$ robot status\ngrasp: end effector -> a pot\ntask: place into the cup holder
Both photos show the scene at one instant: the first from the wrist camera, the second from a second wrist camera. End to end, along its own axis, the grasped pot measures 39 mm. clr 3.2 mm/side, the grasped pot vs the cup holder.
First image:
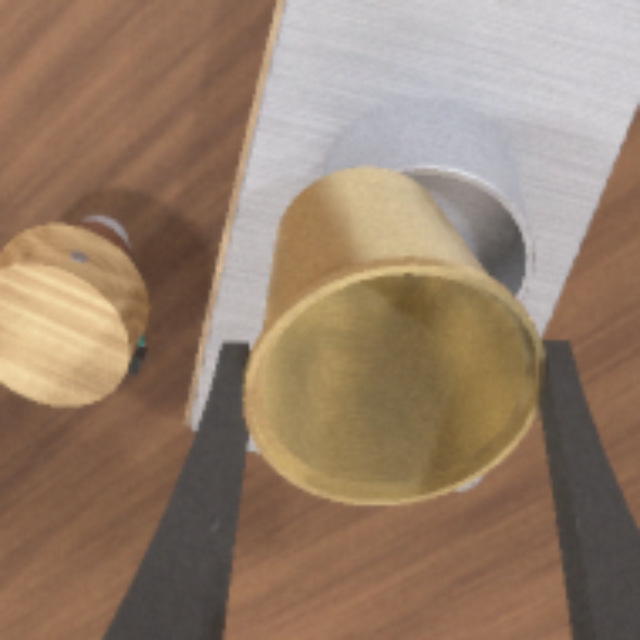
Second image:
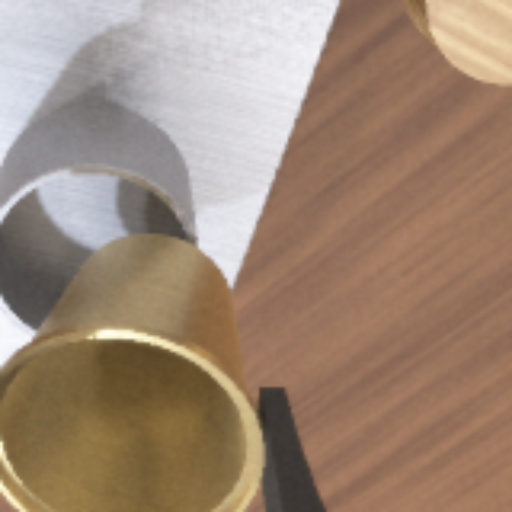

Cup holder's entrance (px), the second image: [91, 263]

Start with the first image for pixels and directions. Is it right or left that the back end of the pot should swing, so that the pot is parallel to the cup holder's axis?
Left

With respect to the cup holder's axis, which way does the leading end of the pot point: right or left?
Left
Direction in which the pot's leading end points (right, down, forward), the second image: [0.14, -0.58, 0.80]
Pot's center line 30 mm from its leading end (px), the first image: [387, 355]
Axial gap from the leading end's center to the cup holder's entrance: 3.1 mm
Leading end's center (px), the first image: [360, 242]
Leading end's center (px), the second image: [152, 304]
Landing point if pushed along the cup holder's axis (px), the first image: [361, 232]
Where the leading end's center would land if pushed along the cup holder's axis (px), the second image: [151, 295]
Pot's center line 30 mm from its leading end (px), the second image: [127, 413]
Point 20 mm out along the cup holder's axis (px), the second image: [88, 329]
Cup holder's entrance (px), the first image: [424, 264]

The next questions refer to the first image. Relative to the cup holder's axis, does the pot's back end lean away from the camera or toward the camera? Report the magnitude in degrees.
0°

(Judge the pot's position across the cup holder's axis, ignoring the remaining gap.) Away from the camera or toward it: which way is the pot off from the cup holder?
toward
